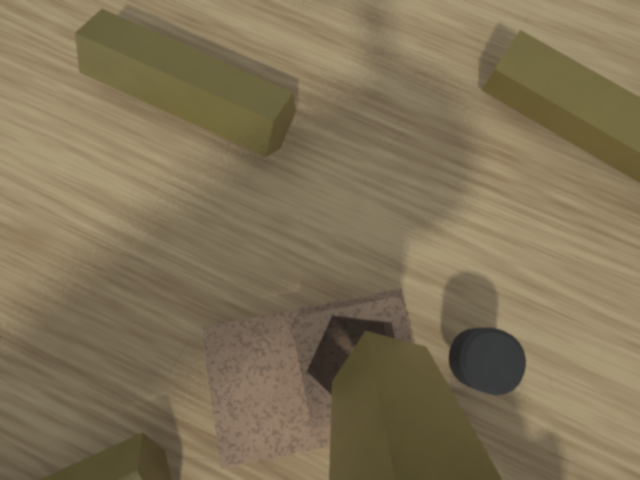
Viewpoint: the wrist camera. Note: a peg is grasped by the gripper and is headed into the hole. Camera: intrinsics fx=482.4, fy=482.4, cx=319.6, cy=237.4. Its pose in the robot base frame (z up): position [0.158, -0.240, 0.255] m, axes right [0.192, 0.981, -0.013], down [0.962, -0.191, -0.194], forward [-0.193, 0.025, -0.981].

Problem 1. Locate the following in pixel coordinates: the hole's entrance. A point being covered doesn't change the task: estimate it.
(357, 361)

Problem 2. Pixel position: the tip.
(384, 379)

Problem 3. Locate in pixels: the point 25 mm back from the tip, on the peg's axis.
(392, 410)

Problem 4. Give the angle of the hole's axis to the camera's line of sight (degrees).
5

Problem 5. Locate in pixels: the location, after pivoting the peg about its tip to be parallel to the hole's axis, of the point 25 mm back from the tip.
(394, 386)

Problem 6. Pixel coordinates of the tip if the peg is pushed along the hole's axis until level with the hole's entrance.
(382, 377)

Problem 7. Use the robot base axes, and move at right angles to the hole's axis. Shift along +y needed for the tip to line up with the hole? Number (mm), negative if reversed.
-8.0

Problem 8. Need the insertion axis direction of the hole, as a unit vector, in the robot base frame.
[0.00, 0.00, -1.00]

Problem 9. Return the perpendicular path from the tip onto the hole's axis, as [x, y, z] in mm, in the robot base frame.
[-7.6, -8.0, 0.0]

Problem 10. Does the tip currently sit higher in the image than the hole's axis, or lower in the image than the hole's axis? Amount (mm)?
5.9 mm lower

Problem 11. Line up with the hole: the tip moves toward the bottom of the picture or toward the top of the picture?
up

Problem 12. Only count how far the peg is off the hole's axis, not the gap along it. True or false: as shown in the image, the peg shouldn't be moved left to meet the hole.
False

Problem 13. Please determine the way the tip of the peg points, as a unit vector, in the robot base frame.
[-0.28, 0.08, -0.96]

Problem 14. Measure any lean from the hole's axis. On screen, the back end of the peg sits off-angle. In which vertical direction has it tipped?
Down

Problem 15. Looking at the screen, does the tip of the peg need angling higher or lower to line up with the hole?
Lower

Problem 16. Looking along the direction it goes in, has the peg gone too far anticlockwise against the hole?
No

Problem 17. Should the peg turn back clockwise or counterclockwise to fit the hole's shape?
counterclockwise
